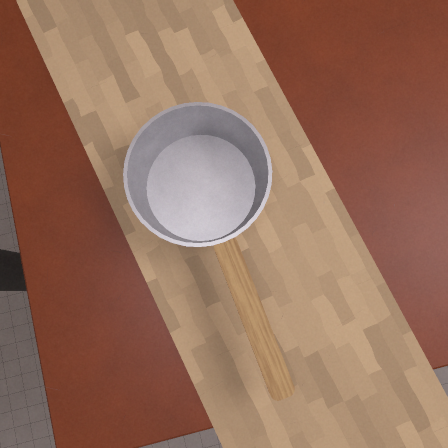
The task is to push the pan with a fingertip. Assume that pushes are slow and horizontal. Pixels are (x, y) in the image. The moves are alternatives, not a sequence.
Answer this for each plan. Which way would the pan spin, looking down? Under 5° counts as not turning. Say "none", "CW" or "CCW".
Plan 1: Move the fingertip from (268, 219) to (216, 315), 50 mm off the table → CW
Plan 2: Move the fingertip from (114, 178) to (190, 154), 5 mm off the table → CW
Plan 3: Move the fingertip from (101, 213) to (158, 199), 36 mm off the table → none
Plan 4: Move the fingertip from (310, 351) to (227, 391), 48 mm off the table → CW
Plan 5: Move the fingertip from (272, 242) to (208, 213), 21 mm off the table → CW
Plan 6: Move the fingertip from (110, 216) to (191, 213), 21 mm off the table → CCW
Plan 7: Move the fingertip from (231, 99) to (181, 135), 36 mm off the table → CCW
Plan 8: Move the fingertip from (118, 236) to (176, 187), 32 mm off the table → CW
